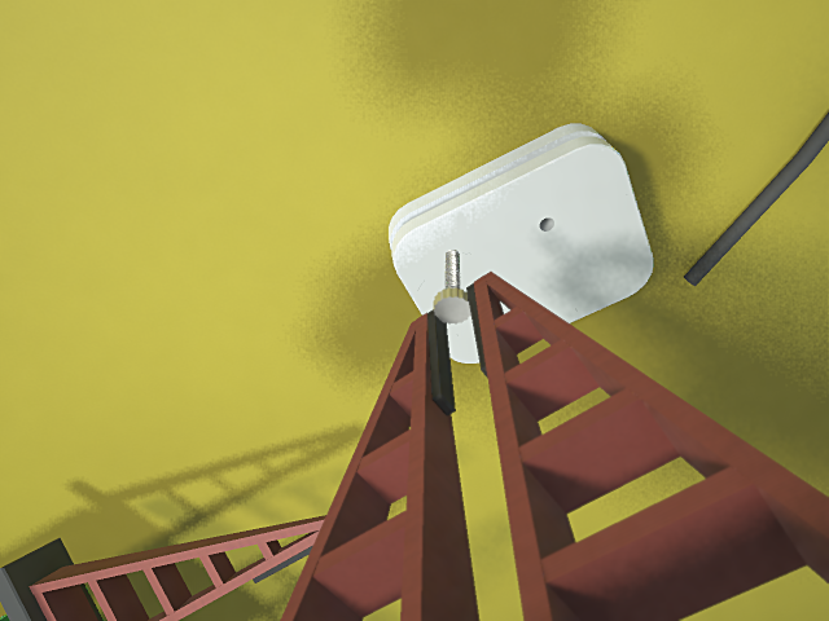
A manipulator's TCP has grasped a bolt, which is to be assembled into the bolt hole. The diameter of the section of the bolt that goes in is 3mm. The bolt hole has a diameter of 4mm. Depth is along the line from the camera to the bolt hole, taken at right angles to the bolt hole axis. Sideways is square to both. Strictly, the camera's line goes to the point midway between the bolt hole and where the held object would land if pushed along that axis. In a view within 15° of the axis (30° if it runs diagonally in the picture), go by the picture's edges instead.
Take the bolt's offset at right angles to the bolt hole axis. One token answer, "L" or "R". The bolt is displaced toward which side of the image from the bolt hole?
L

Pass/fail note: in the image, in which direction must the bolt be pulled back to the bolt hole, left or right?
Right

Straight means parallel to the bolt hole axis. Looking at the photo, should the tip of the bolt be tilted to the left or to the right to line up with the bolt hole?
To the left.

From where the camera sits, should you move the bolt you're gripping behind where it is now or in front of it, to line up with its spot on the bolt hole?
Behind

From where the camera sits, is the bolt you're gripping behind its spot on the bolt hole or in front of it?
In front

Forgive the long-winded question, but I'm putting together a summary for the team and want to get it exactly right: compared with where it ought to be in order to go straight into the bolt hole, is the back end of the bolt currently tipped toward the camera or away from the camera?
Away

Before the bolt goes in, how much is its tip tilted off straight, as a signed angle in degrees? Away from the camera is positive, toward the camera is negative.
-4°

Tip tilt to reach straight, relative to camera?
4° away from the camera.
